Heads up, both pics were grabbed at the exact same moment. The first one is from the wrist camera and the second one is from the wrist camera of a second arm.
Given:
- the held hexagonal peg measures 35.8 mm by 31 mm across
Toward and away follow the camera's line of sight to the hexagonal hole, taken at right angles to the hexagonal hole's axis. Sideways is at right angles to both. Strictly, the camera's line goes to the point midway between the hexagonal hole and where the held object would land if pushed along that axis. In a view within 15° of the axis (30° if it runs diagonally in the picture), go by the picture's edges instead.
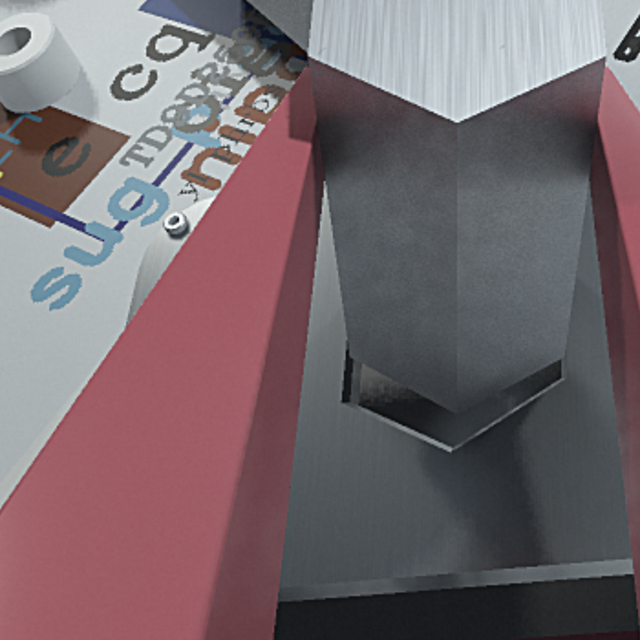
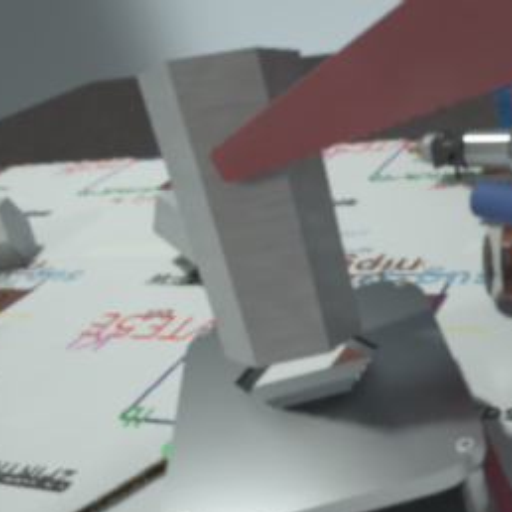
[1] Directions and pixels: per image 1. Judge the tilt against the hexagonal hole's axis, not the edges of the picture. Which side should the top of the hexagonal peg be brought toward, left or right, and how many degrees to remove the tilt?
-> Left, 12°
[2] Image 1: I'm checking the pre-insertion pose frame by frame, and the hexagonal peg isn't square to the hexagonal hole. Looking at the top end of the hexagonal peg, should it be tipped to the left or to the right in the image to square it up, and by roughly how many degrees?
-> To the left, about 12°
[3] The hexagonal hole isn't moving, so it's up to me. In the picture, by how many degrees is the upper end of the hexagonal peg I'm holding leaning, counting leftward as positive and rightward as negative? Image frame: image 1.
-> -12°
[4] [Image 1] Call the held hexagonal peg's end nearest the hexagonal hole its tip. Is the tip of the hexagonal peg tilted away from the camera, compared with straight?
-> Yes
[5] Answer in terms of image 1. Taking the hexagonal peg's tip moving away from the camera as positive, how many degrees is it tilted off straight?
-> 8°
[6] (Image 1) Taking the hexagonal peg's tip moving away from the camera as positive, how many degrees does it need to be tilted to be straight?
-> -8°
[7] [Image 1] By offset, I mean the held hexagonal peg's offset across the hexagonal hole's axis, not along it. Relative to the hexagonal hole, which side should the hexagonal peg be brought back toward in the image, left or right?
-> Left
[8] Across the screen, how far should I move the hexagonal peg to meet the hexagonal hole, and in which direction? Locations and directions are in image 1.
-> 2.3 mm to the left
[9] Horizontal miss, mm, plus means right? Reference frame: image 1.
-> 2.3 mm
